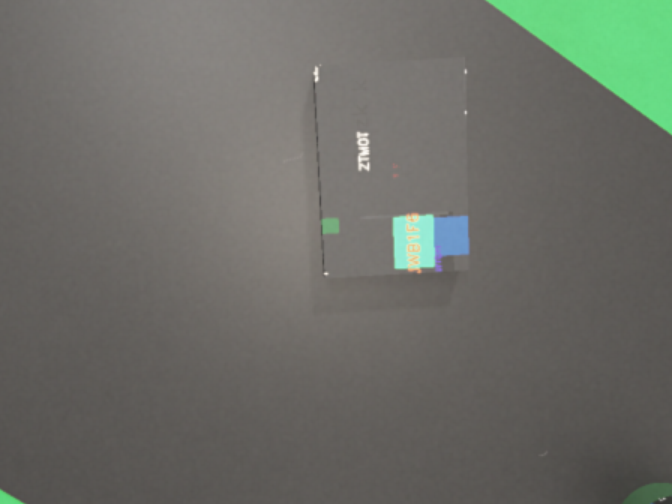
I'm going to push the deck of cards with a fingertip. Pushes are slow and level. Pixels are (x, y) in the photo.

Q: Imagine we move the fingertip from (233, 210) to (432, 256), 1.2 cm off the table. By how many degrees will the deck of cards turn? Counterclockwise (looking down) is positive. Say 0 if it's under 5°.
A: 45
